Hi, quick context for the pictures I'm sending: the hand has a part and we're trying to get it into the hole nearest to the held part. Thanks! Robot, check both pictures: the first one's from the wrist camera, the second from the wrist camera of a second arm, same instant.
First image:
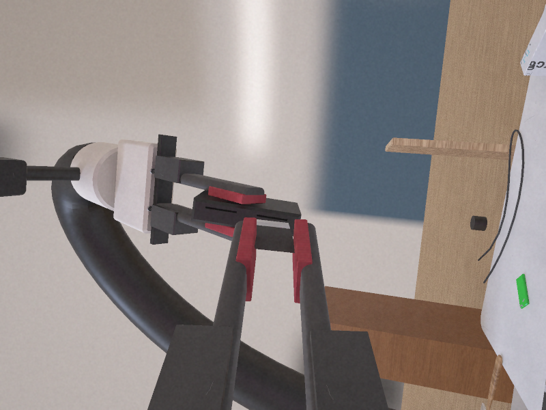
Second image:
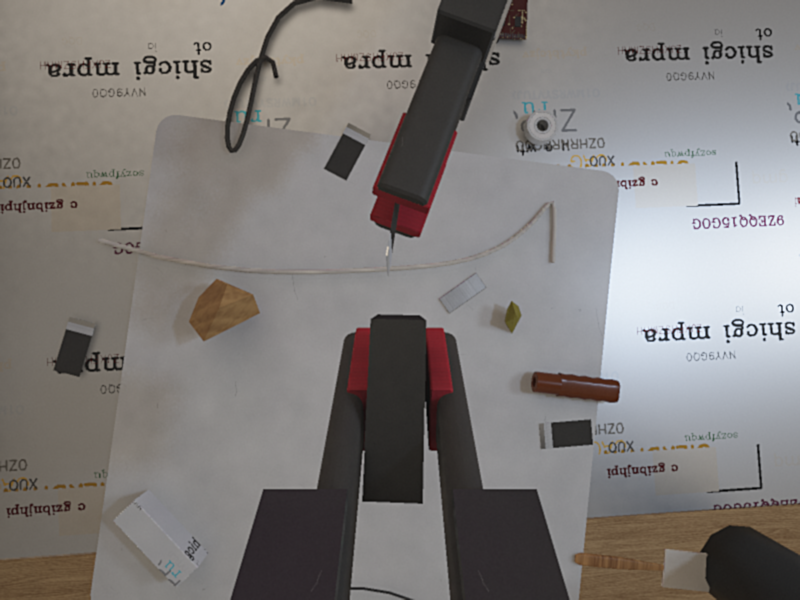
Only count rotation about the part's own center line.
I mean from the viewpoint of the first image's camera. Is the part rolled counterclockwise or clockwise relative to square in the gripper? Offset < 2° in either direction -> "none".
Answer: clockwise

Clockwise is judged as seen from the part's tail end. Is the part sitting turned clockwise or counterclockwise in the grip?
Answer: clockwise
